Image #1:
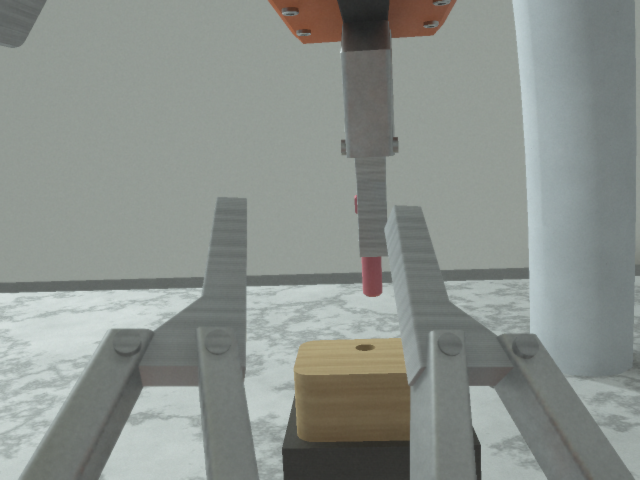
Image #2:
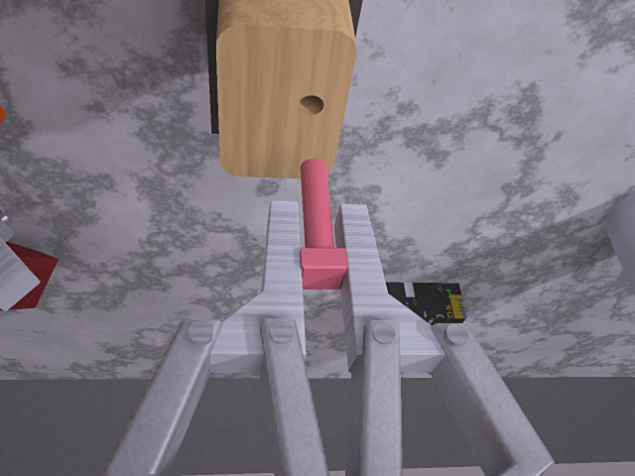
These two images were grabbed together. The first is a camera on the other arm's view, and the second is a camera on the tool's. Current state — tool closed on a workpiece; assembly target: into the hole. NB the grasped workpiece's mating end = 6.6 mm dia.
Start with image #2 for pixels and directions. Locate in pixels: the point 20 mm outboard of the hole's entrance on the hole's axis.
(315, 160)
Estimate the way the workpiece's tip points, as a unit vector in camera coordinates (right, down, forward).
[-0.06, -0.82, 0.57]
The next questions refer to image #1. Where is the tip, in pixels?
(372, 295)
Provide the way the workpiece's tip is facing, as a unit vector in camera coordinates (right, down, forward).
[0.05, 0.99, 0.15]
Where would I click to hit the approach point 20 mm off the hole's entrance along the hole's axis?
(363, 290)
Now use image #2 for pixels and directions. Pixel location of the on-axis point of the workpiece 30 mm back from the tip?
(321, 265)
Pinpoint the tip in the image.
(313, 164)
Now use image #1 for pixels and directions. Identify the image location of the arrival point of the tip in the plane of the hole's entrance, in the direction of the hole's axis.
(374, 347)
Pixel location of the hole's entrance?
(365, 347)
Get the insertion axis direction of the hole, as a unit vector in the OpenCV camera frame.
[0.05, 0.99, 0.15]
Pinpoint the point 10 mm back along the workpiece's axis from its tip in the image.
(371, 266)
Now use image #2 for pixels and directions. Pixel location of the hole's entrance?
(311, 105)
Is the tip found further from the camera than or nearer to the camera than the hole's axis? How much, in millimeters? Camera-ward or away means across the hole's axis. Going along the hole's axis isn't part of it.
Further, 3.1 mm
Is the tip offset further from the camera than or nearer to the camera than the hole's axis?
Further
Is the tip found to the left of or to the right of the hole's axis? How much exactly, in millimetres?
Left, 0.7 mm
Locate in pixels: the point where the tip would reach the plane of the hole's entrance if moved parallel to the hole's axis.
(309, 114)
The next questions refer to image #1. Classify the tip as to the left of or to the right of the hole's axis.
Right
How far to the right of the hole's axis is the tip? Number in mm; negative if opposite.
3.2
